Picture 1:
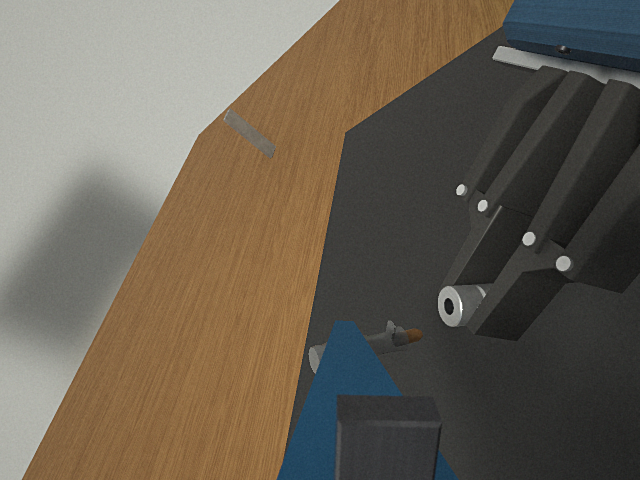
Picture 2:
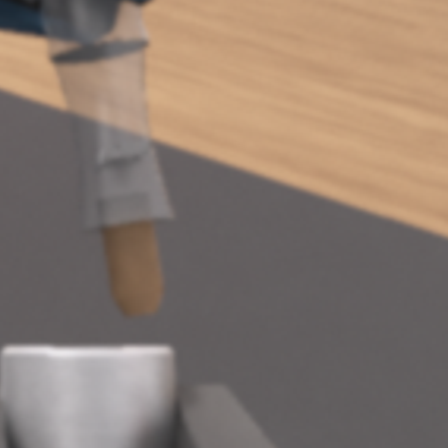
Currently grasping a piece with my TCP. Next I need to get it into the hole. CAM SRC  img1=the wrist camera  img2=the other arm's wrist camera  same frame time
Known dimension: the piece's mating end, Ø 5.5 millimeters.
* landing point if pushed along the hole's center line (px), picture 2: (141, 343)
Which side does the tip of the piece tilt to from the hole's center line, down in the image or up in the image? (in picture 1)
up
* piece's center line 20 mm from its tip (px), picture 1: (379, 344)
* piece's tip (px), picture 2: (141, 314)
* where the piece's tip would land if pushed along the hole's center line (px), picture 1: (426, 333)
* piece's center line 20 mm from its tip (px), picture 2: (110, 126)
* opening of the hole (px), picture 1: (448, 306)
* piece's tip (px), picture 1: (420, 333)
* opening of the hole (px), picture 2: (87, 347)
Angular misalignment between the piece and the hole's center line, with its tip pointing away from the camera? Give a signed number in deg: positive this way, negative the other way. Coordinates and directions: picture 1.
5
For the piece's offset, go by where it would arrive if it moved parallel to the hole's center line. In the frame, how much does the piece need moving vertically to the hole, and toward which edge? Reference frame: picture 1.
9.6 mm, toward the top edge
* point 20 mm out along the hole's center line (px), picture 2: (86, 128)
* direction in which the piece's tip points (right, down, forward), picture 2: [0.15, 0.99, -0.08]
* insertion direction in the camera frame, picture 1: [0.95, -0.02, 0.31]
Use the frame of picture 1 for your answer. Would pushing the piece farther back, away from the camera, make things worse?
Yes
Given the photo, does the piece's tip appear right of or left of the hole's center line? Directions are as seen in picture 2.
right
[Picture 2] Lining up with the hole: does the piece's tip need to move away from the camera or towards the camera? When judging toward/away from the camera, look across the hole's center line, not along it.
towards
